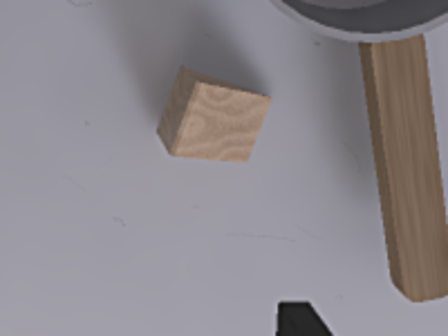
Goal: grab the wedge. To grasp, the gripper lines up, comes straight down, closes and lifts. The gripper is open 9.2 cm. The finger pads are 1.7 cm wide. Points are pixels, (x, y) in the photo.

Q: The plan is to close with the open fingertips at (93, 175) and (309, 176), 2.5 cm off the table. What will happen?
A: It slips out as the fingers close.
